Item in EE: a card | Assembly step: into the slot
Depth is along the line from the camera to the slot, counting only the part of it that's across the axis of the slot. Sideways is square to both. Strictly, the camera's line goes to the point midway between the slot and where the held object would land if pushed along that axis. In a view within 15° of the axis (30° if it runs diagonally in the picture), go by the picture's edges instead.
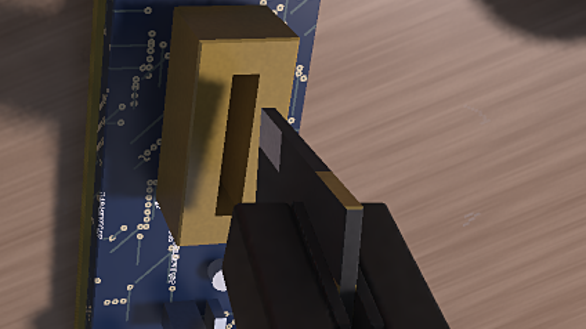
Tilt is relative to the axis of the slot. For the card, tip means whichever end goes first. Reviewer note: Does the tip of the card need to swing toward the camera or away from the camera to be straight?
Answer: The tip needs to swing 12° toward the camera.
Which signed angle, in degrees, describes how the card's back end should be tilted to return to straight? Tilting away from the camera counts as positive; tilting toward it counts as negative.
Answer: +12°
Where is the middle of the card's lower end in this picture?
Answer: (262, 182)
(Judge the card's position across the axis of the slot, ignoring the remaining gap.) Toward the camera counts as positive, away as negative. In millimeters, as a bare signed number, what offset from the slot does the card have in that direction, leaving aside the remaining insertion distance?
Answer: -1.3
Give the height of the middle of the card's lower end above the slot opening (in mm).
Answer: 8.5 mm
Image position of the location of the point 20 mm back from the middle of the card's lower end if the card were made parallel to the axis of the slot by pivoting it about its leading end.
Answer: (323, 273)
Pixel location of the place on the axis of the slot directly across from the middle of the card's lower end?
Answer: (256, 177)
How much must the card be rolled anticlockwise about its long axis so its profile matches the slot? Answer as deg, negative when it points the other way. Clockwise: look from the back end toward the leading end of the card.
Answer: 0
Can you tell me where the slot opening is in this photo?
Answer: (236, 147)
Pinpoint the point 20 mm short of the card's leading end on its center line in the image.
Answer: (308, 251)
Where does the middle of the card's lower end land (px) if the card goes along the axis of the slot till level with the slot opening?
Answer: (242, 151)
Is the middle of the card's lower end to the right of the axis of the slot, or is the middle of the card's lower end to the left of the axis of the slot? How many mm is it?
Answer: Right, 0.4 mm
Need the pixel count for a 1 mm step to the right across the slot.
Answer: 6.2
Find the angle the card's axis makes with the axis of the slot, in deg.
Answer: 12°
